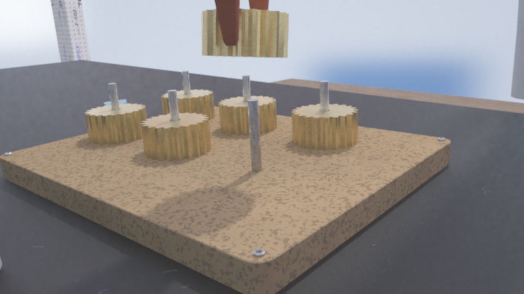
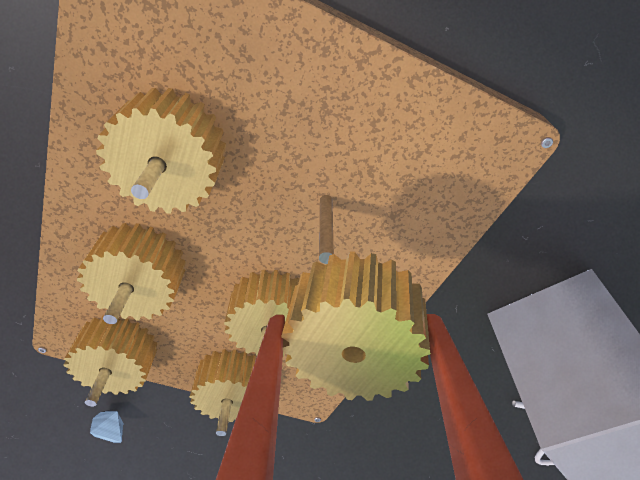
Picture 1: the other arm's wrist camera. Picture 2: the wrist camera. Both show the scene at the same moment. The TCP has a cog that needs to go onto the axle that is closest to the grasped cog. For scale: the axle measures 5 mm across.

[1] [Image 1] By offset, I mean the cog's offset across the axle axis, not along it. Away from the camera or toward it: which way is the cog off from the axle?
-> toward

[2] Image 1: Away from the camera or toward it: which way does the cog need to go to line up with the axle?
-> away

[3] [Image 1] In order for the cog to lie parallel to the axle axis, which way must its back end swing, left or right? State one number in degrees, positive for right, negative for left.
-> -4

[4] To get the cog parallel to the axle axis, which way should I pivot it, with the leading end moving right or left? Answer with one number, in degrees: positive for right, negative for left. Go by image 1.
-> +4

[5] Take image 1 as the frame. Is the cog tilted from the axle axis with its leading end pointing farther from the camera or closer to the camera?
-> Closer

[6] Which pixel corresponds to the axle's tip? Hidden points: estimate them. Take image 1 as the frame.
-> (252, 100)

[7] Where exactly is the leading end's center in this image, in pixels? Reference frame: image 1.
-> (244, 56)

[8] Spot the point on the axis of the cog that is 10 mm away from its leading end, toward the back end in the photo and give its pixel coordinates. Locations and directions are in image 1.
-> (245, 33)

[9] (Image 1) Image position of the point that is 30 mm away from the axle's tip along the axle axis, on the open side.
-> (249, 35)

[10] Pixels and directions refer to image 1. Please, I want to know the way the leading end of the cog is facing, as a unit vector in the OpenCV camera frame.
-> [-0.03, 0.98, 0.18]

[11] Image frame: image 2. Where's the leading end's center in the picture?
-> (358, 304)

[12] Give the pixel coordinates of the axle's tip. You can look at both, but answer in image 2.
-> (326, 258)

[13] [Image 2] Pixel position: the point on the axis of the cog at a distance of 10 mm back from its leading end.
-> (355, 329)

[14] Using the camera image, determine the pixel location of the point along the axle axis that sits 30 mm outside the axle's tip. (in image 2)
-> (326, 327)

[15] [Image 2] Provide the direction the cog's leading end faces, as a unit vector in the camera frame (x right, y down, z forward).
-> [0.13, -0.57, 0.81]

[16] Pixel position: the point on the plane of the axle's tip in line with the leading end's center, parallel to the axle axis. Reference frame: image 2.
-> (354, 257)

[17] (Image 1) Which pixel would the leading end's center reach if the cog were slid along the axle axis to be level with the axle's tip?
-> (247, 103)
